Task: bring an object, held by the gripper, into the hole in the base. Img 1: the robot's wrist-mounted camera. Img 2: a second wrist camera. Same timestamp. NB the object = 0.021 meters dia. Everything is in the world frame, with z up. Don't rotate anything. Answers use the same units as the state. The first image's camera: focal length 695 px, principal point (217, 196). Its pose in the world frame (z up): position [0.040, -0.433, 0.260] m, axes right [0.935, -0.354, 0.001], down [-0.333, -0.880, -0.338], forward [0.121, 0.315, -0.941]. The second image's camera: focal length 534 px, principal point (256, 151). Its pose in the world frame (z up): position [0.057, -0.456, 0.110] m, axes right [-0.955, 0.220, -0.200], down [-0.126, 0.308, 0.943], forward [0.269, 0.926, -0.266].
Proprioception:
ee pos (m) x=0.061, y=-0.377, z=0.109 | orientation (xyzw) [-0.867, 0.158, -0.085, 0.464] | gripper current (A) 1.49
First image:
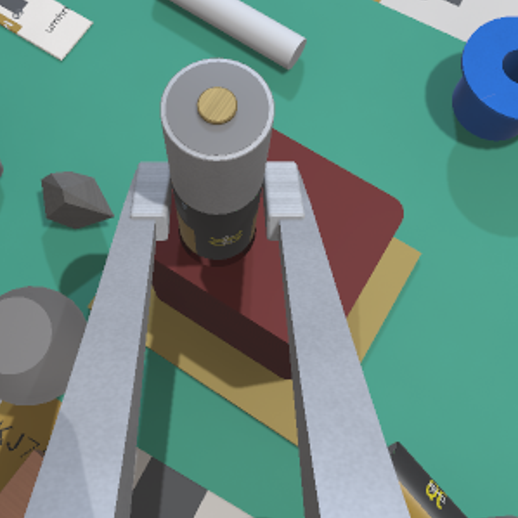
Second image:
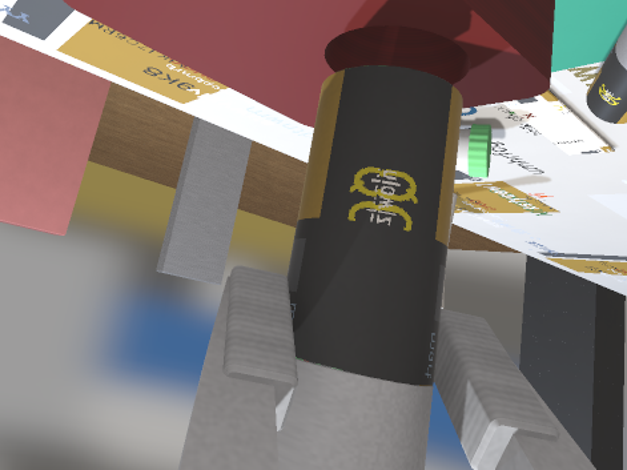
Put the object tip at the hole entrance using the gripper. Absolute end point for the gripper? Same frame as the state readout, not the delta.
x=0.061, y=-0.377, z=0.104
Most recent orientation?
[-0.867, 0.158, -0.085, 0.464]
